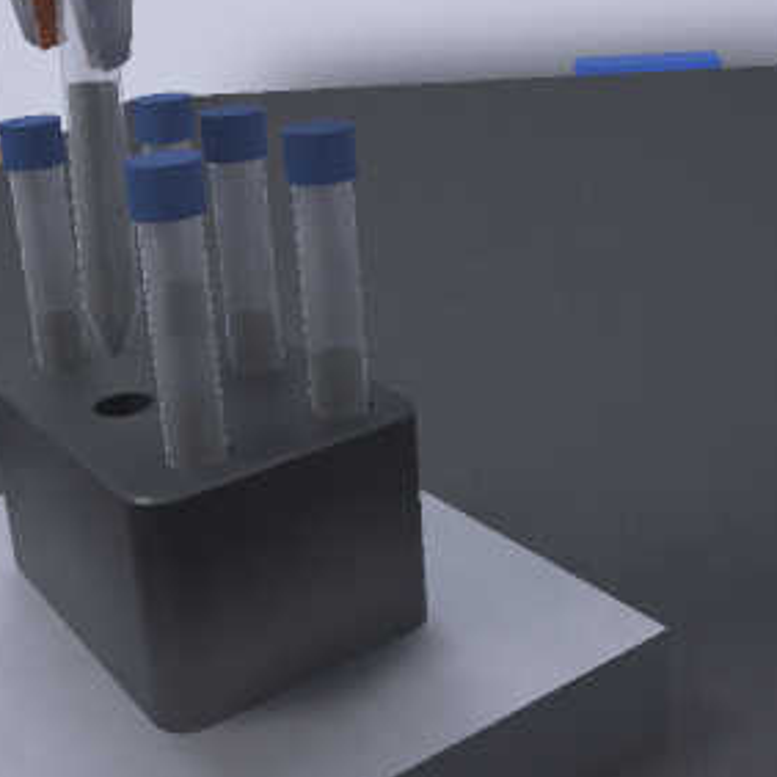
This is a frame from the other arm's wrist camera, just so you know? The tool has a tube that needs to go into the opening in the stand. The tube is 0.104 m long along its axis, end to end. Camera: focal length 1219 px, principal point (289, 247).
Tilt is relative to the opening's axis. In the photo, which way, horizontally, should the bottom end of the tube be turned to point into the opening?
Right
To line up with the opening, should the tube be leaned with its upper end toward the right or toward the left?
Its upper end should be leaned toward the left.
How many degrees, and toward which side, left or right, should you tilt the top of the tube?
3 degrees, left
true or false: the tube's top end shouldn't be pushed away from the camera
true
